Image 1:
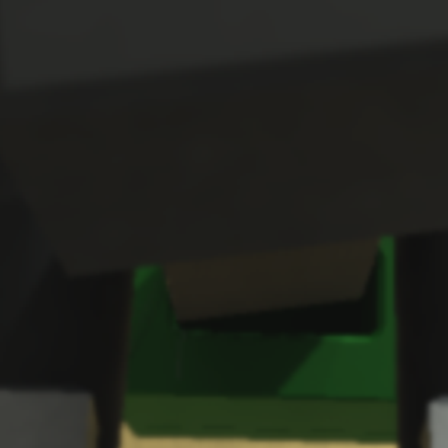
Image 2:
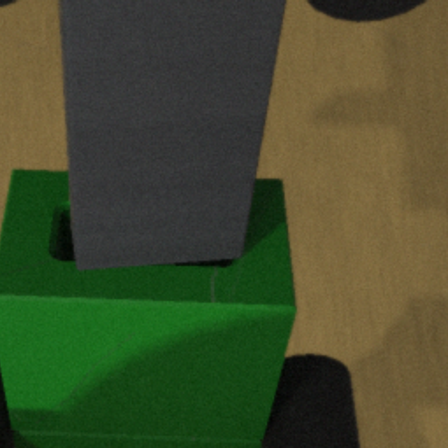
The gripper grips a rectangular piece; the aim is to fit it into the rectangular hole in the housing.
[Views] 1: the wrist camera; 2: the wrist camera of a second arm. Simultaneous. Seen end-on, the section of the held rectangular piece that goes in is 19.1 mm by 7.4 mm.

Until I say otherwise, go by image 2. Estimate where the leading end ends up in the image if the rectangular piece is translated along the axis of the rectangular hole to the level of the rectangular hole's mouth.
(156,242)

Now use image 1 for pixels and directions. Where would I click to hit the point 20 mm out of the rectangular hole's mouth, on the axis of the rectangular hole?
(281,242)

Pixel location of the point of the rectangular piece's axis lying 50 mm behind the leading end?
(270,116)

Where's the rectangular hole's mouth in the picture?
(277,289)

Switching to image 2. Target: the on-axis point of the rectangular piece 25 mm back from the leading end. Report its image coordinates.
(167,34)

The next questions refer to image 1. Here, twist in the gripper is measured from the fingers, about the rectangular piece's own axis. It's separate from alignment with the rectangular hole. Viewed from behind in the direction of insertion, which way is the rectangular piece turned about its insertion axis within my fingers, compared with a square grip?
Anticlockwise

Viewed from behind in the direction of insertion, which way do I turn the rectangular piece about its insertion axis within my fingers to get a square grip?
Clockwise

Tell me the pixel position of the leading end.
(265,274)

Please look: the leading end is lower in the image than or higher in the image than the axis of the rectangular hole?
higher

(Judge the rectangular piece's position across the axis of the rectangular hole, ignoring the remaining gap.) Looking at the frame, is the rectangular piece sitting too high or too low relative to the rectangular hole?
Too high

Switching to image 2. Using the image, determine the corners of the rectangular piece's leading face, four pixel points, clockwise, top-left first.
(71,225), (230,214), (243,257), (76,270)

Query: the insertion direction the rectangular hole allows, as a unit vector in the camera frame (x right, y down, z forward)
[-0.02, 0.57, 0.82]

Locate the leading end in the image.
(156,241)

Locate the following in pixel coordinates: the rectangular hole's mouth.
(145,233)

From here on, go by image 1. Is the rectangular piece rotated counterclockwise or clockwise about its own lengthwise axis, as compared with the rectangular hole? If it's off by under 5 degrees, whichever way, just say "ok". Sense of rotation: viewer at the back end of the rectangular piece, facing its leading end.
counterclockwise

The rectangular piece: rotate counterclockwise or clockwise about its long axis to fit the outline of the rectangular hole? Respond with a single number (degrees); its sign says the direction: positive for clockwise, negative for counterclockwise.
9

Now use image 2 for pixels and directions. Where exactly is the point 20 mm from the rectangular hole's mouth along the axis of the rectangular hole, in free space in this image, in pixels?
(151,76)

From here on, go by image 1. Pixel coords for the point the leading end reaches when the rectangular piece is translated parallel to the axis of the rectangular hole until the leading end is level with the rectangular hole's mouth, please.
(265,274)
